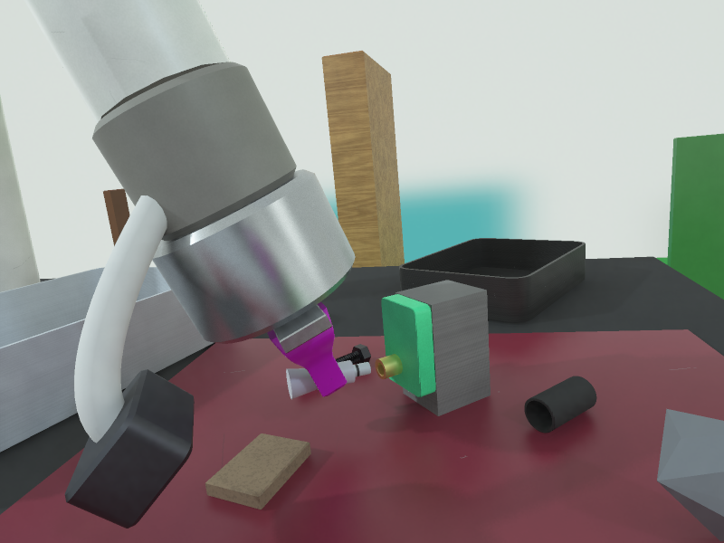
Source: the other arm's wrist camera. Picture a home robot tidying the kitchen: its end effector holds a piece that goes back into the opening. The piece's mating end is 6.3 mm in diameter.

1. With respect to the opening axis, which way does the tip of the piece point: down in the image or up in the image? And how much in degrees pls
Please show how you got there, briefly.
Tip at (369, 367)
30 mm back along its center line: (313, 379)
If it were straight, that would be at (316, 384)
The difference has a component of 6.3 px up in the image
At about 2.03 px/mm, that's 6.3 / 2.03 = 3.1 mm
Its tail end leans asin(3.1 / 30) = 6° that way, so its tip points down in the image
Answer: Down, 6°
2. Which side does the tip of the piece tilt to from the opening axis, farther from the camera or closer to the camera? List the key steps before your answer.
Tip at (369, 367)
30 mm back along its center line: (313, 379)
If it were straight, that would be at (316, 384)
The difference has a component of 3.2 px farther from the camera
At about 0.65 px/mm, that's 3.2 / 0.65 = 4.9 mm
Its tail end leans asin(4.9 / 30) = 9° that way, so its tip points closer to the camera
Answer: Closer
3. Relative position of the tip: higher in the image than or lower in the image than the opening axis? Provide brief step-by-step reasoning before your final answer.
Tip at (369, 367), opening at (380, 369)
Gap along the axis ≈ 6.8 mm
Pushed straight in, it lands at (380, 364)
Its miss has a component of 4.8 px up in the image
Scale that way ≈ 1.92 px/mm
Offset = 4.8 / 1.92 = 2.5 mm
Answer: Higher
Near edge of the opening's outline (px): (383, 368)
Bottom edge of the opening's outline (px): (382, 375)
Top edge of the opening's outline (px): (378, 363)
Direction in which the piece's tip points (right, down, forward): [0.95, -0.13, 0.29]
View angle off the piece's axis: 74°
